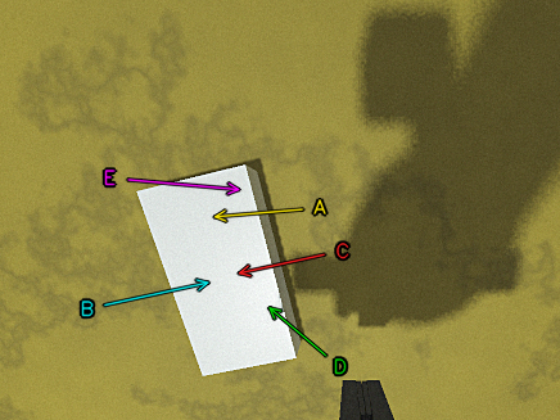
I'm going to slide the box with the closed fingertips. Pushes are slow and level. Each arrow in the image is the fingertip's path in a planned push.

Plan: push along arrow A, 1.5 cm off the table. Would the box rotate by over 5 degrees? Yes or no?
Yes
